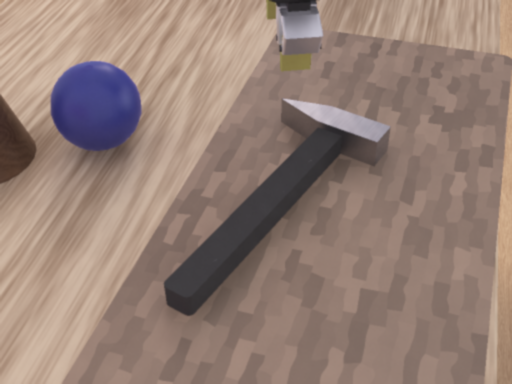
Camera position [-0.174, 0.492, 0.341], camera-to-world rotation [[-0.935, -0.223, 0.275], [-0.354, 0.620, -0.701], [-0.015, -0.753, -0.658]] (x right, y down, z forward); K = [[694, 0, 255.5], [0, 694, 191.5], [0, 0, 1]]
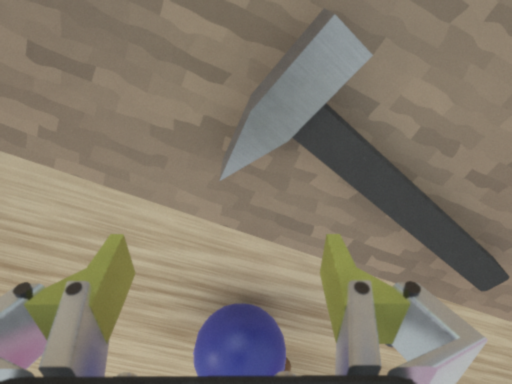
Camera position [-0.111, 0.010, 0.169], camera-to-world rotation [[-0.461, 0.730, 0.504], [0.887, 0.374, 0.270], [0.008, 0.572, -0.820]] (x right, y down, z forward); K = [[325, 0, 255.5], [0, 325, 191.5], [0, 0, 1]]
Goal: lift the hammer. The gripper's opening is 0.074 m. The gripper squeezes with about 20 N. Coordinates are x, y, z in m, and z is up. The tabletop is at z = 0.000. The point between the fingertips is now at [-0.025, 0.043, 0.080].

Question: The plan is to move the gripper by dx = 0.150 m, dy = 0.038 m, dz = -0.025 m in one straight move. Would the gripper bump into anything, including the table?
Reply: Yes.
